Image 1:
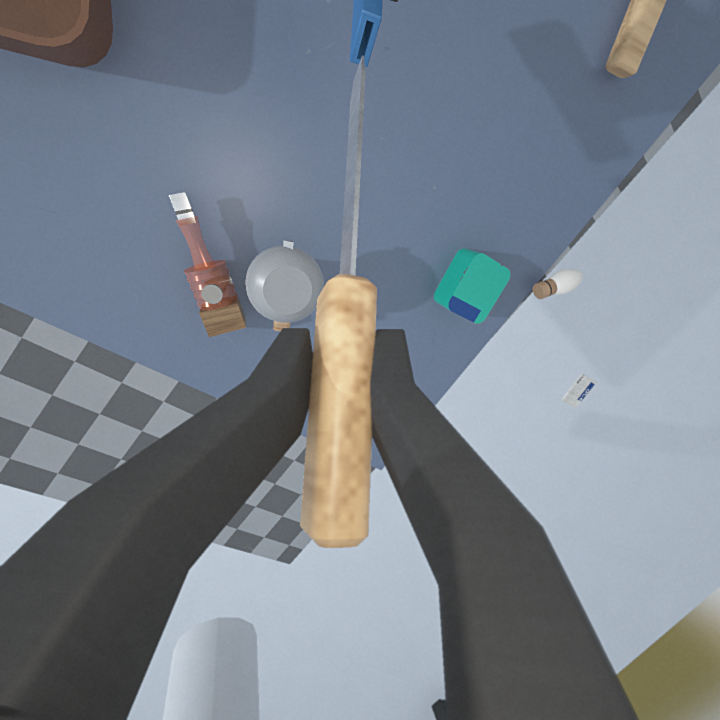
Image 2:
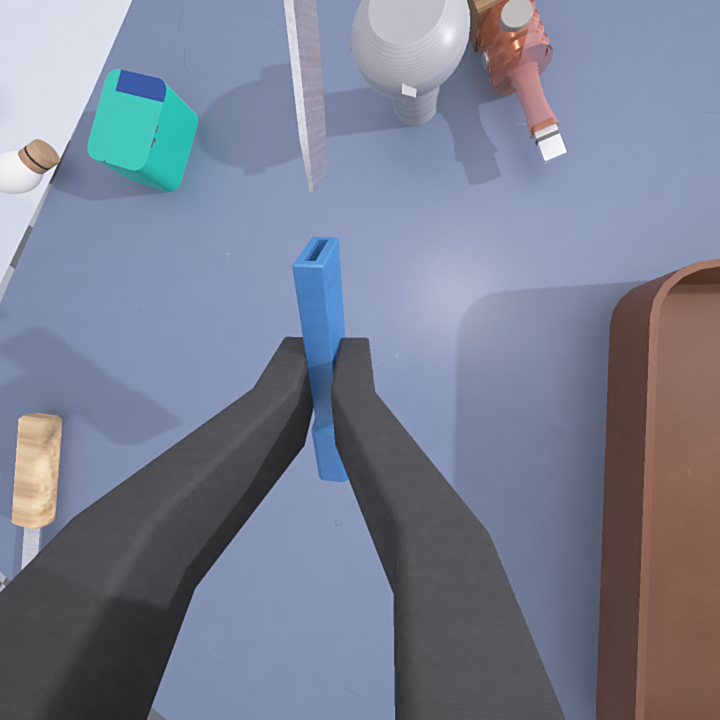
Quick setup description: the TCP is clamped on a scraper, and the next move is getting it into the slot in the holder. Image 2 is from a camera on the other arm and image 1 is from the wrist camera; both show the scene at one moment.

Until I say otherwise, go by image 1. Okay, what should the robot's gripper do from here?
Roll the scraper 3° counterclockwise, as seen from its tail end. Shift the scraper 1.5 mm right. Then slide it straight in.
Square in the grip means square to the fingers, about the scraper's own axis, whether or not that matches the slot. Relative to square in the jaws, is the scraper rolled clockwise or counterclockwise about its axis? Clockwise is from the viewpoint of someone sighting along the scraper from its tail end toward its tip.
Clockwise
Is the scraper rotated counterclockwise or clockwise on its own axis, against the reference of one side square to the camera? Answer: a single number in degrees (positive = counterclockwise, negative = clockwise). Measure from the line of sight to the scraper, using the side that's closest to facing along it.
-16
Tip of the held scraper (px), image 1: (358, 68)
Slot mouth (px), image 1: (364, 41)
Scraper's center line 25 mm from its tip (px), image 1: (354, 135)
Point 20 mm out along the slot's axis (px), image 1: (362, 91)
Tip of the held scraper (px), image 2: (318, 187)
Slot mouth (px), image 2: (316, 249)
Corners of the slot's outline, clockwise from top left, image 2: (318, 239), (328, 239), (315, 261), (303, 260)
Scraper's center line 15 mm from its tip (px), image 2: (309, 85)
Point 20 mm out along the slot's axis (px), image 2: (304, 135)
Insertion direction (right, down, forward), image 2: [0.02, 0.79, 0.62]
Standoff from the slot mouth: 11.8 mm
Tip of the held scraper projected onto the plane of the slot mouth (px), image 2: (324, 249)
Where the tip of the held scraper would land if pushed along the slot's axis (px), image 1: (360, 39)
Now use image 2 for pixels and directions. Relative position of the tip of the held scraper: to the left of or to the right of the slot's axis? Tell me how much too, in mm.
1.5 mm right
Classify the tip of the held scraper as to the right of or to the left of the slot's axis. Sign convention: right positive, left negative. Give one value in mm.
1.5
